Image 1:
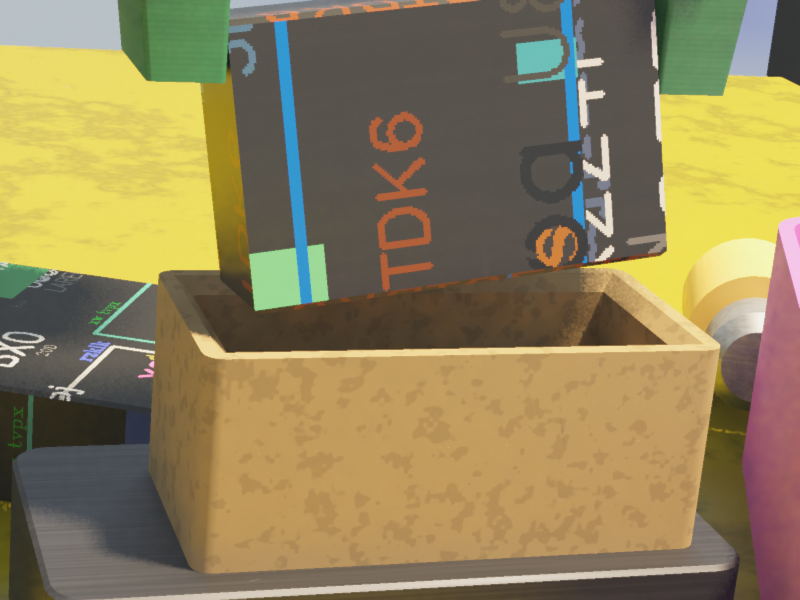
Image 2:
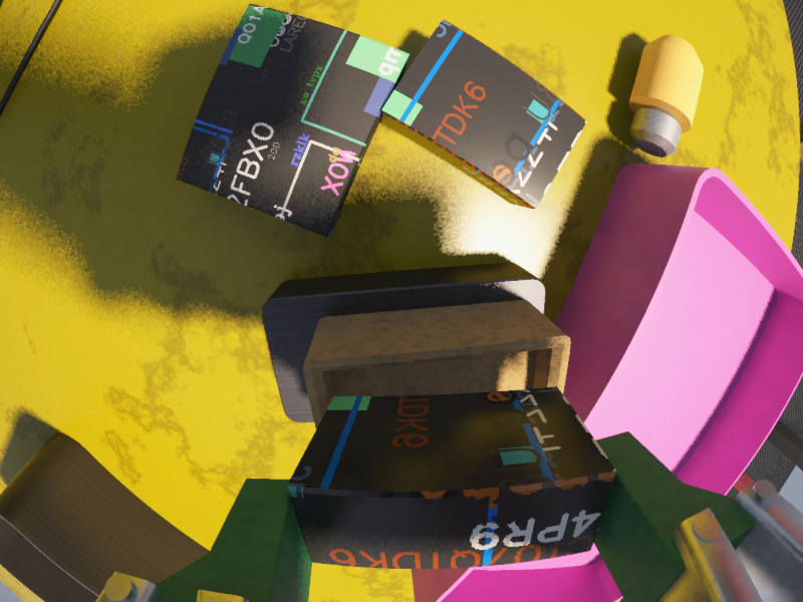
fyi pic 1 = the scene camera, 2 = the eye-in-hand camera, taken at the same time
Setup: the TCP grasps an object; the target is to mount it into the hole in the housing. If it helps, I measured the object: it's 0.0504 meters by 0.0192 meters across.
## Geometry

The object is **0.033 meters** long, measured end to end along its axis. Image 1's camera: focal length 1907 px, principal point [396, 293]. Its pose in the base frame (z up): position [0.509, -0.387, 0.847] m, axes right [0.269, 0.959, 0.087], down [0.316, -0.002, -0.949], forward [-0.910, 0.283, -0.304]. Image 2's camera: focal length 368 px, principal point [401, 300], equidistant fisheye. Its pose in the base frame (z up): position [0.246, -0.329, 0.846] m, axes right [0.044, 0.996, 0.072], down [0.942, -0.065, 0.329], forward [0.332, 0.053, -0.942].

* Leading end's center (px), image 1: [441, 270]
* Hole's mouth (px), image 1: [435, 309]
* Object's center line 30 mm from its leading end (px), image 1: [422, 20]
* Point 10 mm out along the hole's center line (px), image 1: [442, 230]
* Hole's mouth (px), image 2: [444, 408]
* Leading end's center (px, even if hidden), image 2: [447, 429]
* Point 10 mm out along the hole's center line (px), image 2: [452, 434]
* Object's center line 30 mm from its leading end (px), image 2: [453, 523]
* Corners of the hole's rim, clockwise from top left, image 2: [321, 375], [555, 351], [543, 429], [337, 454]
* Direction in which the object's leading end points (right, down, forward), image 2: [0.07, -0.21, 0.98]
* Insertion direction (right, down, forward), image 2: [-0.07, -0.33, 0.94]
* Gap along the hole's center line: 5.6 mm
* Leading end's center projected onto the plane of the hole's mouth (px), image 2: [443, 415]
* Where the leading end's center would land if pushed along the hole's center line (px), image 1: [437, 314]
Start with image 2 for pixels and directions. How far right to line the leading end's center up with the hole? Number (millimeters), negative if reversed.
+0.8
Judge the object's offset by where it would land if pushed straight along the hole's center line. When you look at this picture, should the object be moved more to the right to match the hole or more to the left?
right
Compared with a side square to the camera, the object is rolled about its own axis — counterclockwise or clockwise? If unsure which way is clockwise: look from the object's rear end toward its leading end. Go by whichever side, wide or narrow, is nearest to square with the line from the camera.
Clockwise
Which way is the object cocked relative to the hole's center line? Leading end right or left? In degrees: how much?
Right, 6 degrees
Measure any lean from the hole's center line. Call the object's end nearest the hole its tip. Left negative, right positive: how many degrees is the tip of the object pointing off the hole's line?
6°
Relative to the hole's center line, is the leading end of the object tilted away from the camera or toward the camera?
Away
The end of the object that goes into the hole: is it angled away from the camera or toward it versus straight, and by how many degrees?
Away from the camera, 9°
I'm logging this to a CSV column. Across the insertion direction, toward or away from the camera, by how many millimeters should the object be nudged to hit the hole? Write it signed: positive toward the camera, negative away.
2.0
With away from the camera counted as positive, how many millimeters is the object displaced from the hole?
2.0 mm
